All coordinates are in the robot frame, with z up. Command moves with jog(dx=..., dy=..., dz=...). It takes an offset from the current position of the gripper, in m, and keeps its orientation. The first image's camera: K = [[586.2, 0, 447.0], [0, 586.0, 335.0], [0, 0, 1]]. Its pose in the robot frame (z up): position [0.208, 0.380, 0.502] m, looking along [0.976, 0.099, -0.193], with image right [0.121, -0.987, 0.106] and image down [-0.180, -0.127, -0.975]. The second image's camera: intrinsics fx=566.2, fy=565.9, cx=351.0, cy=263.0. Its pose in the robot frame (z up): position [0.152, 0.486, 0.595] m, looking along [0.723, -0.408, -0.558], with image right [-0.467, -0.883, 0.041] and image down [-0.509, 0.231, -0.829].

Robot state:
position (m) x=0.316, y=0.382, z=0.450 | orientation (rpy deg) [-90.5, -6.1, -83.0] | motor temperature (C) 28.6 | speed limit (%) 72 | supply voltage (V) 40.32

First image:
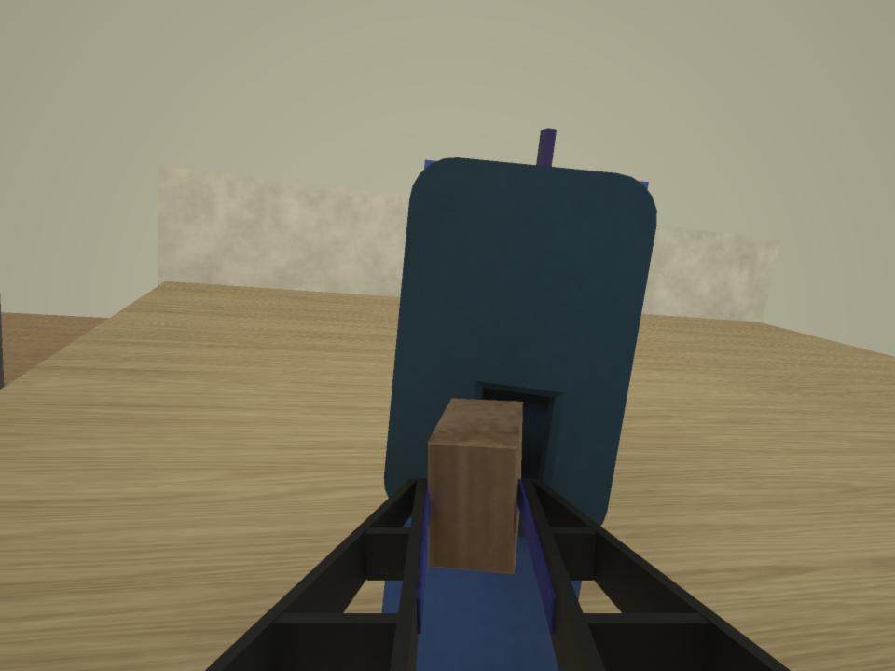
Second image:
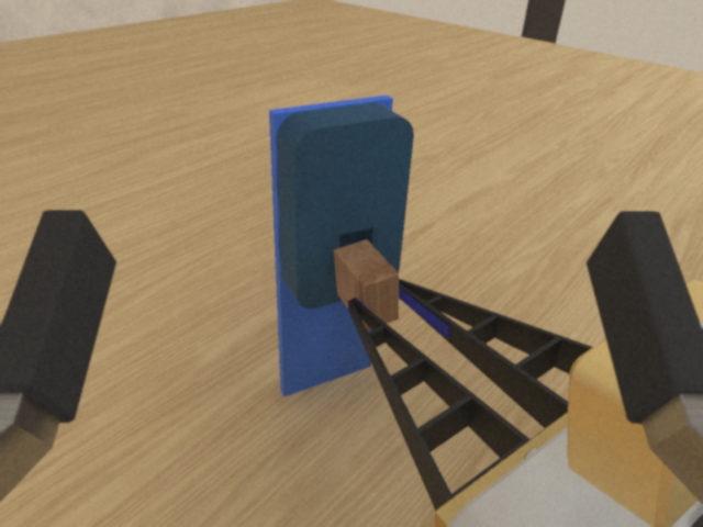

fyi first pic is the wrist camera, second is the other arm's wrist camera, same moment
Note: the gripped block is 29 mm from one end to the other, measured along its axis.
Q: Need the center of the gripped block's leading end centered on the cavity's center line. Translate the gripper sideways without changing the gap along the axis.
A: jog(dx=0.000, dy=-0.006, dz=0.000)

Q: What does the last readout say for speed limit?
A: 72%
